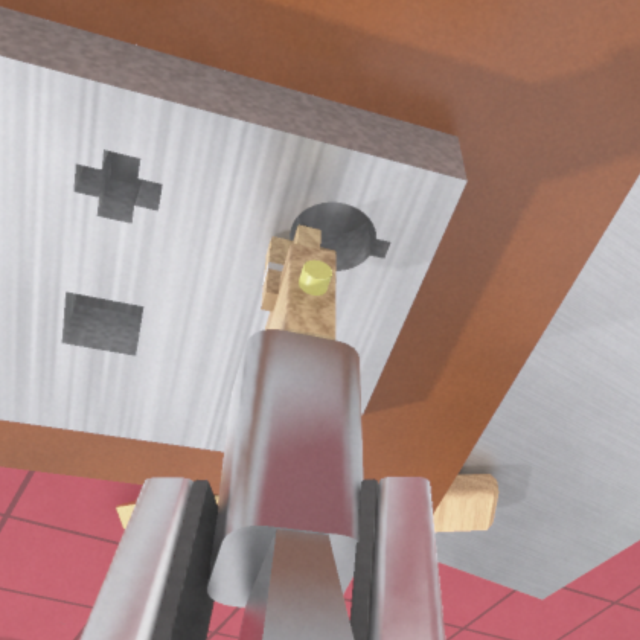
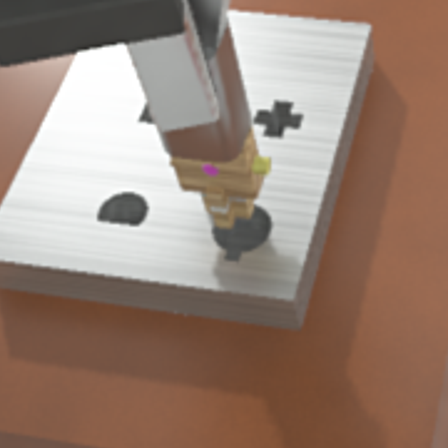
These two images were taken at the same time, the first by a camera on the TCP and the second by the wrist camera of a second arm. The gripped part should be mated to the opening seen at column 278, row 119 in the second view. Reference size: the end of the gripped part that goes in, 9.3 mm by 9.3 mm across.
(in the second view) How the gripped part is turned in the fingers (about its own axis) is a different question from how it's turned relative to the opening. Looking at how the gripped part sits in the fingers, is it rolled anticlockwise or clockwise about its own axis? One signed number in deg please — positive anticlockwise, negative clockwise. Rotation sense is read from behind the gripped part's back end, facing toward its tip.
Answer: -21.1
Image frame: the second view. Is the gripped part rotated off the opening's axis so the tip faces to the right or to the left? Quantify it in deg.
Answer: 0.0°
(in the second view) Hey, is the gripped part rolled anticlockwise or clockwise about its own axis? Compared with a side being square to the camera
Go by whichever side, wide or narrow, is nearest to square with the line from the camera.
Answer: Clockwise
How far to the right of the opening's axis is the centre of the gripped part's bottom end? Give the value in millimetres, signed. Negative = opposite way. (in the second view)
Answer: -14.2
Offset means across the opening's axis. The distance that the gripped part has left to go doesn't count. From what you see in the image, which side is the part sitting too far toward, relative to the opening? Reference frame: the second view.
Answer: The left
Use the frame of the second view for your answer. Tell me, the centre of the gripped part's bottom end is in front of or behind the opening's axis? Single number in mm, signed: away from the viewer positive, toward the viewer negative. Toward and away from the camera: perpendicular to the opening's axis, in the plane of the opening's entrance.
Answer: -21.0
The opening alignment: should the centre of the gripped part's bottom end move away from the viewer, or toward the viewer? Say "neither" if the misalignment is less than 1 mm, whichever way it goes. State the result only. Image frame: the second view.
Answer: Away
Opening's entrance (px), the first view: [118, 188]
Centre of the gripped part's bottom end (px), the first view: [301, 251]
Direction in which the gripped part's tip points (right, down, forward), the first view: [-0.09, -0.69, 0.72]
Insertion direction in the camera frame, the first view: [-0.09, -0.69, 0.72]
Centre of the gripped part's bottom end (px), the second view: [230, 210]
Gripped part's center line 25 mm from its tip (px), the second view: [207, 131]
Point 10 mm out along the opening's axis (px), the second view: [271, 88]
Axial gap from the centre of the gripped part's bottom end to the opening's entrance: 0.1 mm
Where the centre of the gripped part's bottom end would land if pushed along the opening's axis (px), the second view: [230, 210]
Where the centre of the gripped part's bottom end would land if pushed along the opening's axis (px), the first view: [301, 250]
